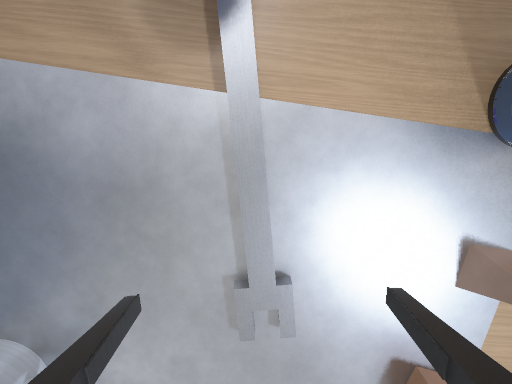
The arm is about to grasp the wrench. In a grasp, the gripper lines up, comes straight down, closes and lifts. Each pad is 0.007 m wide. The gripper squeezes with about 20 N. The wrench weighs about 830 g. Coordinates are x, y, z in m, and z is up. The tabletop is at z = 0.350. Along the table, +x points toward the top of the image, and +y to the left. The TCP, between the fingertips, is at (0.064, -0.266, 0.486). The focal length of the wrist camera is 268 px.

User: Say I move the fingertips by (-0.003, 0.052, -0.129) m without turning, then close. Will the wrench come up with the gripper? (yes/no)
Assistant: no

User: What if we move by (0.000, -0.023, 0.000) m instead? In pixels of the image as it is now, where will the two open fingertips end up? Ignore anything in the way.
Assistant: (202, 302) and (448, 294)

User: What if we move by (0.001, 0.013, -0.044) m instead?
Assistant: (150, 248) and (322, 243)
